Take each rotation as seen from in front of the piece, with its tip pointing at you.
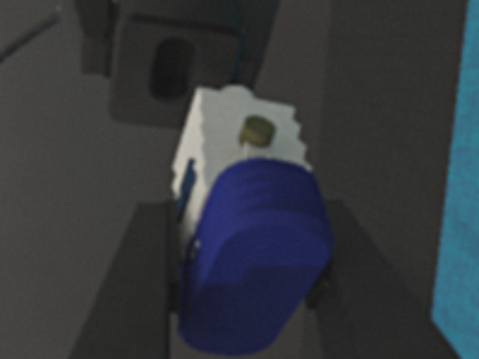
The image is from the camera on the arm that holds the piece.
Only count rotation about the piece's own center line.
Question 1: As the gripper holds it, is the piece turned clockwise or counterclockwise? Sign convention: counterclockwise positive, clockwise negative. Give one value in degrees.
14
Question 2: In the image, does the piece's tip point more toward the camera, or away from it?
Away
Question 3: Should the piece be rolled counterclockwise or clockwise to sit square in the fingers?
Clockwise
